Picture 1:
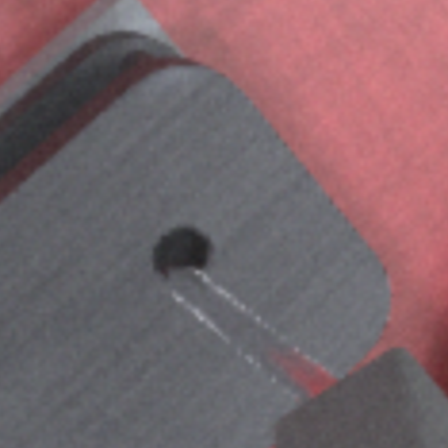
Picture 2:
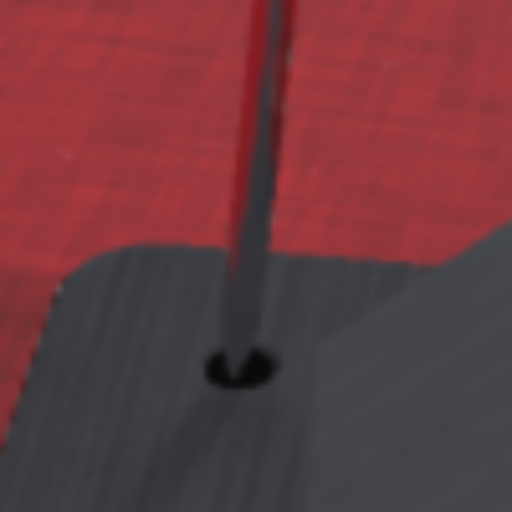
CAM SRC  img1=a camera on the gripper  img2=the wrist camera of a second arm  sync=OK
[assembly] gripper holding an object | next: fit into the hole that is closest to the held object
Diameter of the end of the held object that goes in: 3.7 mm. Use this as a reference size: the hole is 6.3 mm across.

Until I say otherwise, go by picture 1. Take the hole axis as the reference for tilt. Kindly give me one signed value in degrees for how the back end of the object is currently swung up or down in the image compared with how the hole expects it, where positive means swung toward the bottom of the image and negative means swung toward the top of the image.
+2°

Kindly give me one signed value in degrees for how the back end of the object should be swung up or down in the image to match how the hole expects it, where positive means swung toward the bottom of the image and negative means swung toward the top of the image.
-2°

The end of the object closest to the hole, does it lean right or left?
It leans left.

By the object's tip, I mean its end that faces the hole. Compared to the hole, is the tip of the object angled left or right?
Left.

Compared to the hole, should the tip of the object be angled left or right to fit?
Right.

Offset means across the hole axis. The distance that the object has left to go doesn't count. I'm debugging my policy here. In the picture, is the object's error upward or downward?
Downward

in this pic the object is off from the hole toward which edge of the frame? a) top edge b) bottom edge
b

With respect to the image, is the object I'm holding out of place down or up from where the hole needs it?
down

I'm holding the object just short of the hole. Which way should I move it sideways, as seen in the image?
Right.
